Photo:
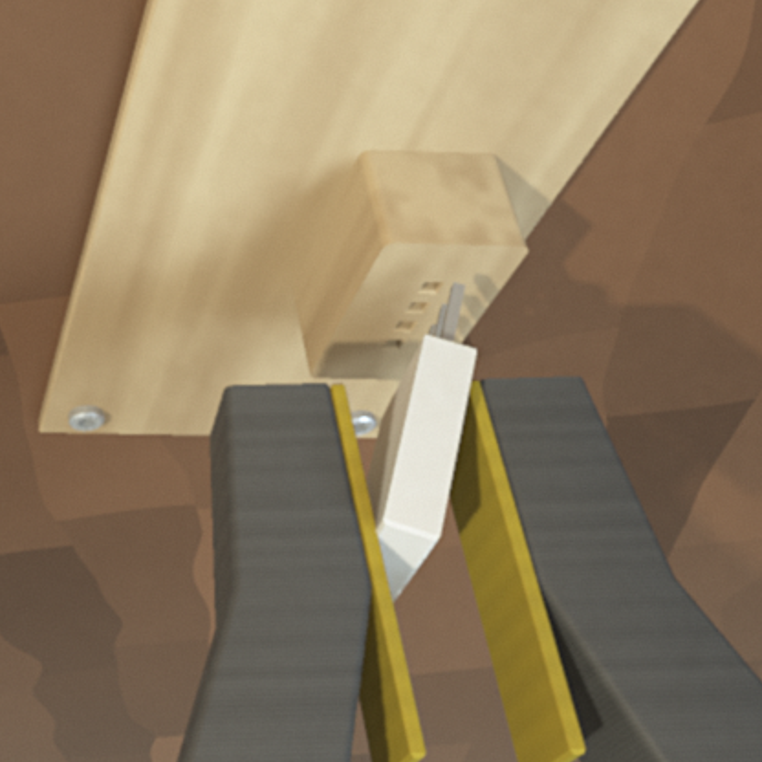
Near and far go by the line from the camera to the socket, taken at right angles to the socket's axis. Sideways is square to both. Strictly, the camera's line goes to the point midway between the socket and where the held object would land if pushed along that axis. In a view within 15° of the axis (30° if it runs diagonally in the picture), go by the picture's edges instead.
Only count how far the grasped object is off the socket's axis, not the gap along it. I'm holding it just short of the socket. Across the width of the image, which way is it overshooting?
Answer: To the right.

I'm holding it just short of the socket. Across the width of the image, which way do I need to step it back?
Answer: To the left.

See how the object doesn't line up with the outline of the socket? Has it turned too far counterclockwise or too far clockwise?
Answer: counterclockwise

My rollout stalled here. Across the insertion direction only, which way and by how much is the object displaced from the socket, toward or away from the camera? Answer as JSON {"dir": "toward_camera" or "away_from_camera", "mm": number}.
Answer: {"dir": "toward_camera", "mm": 5.0}

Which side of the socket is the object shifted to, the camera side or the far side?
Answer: The camera side, 5.0 mm.

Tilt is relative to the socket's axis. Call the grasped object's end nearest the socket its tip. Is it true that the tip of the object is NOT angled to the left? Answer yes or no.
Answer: yes

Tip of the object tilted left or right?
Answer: Right
